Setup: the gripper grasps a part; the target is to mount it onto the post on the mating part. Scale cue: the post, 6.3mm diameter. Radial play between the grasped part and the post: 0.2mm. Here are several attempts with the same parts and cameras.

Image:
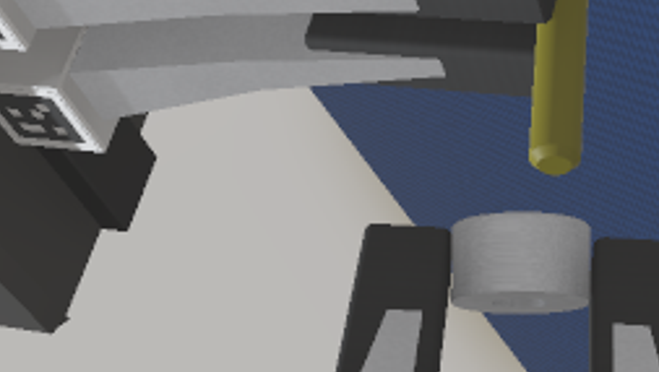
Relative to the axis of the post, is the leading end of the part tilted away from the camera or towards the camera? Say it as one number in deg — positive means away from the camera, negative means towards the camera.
-19
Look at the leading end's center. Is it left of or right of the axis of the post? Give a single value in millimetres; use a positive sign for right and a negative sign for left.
-3.6

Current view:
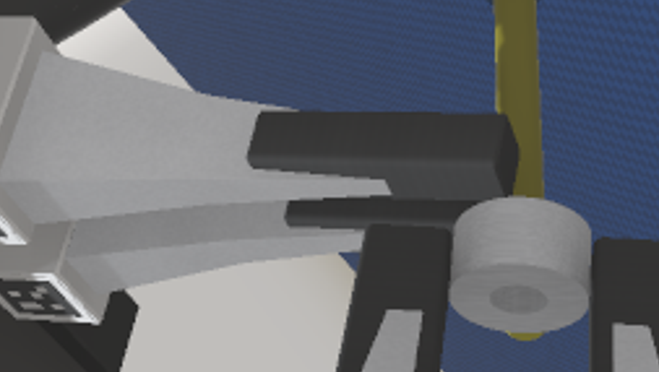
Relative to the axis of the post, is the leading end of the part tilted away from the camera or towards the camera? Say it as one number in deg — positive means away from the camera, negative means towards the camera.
+1
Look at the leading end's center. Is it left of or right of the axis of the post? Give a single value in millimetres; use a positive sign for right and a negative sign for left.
0.0

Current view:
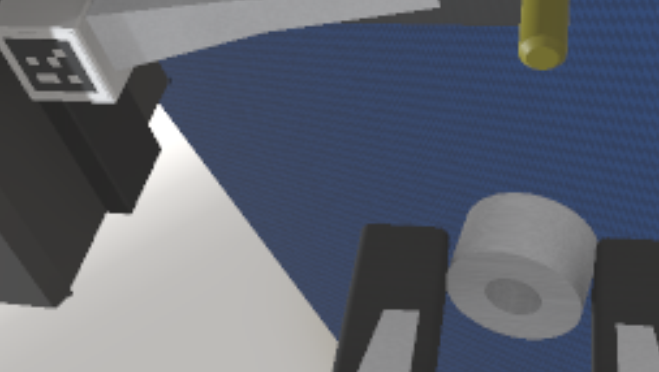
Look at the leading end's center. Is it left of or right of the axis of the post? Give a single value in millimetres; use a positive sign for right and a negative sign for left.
+0.1

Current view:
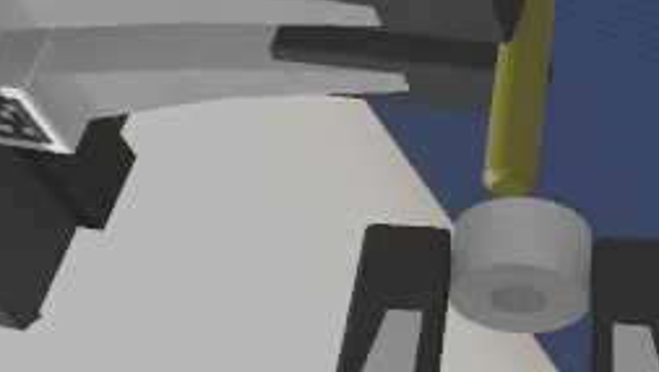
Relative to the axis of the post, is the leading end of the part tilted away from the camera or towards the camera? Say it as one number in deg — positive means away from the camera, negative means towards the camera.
+2
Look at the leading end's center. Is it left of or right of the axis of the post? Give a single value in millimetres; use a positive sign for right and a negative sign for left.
+2.3

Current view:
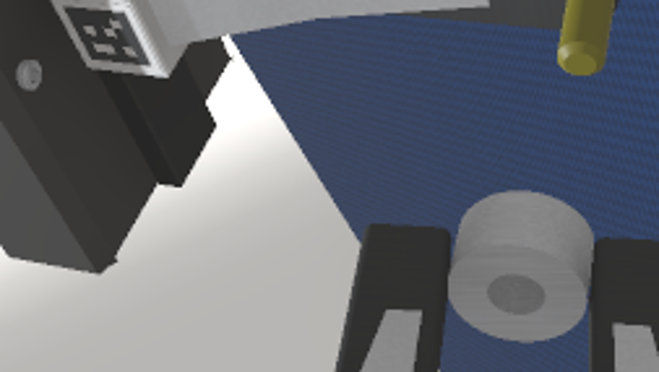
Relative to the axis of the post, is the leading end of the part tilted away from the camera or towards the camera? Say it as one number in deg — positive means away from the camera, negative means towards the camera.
+7
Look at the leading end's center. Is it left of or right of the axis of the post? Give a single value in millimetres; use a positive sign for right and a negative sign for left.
-2.7

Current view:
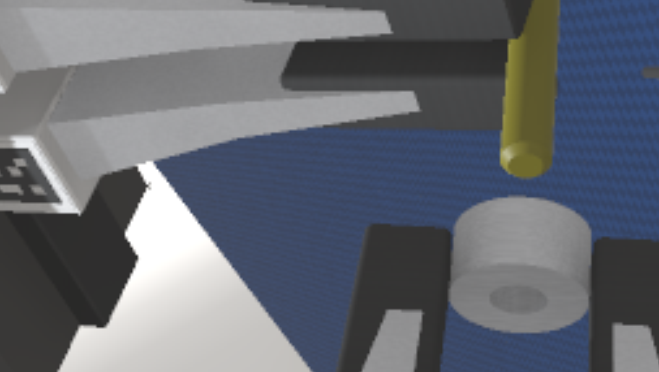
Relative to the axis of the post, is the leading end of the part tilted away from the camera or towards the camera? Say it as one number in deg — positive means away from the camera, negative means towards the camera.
-9

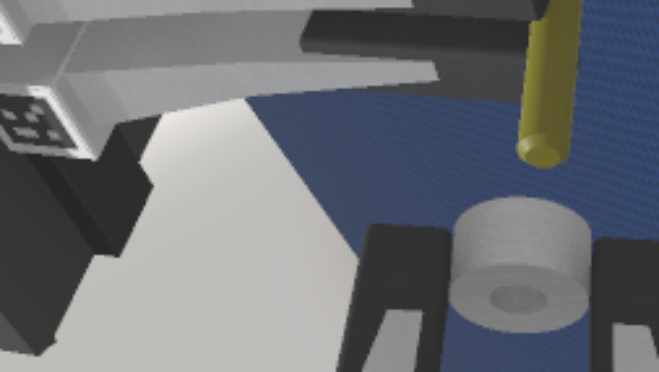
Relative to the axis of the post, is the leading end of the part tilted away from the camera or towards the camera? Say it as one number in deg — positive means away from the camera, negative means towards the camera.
-3
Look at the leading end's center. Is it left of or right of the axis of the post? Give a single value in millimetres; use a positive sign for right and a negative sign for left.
-1.5

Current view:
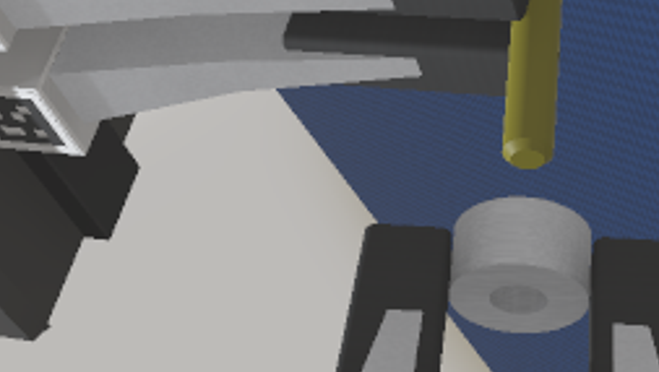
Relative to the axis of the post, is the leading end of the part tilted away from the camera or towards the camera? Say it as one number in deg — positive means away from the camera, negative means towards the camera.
0
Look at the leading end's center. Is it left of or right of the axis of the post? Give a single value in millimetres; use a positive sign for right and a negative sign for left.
0.0
